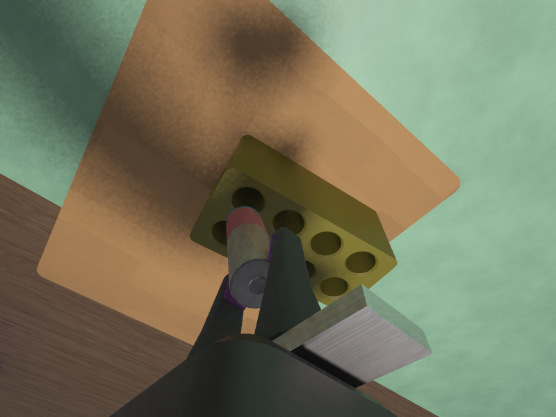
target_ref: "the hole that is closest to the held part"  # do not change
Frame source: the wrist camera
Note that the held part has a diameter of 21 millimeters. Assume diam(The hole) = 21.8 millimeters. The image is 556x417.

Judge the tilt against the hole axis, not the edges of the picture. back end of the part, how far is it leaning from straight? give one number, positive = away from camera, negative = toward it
-19°
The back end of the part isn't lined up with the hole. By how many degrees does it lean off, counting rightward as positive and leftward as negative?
+9°
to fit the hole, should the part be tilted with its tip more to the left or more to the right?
right
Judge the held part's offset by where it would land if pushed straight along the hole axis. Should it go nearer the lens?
Yes
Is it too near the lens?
No
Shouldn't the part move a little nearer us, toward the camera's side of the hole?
Yes
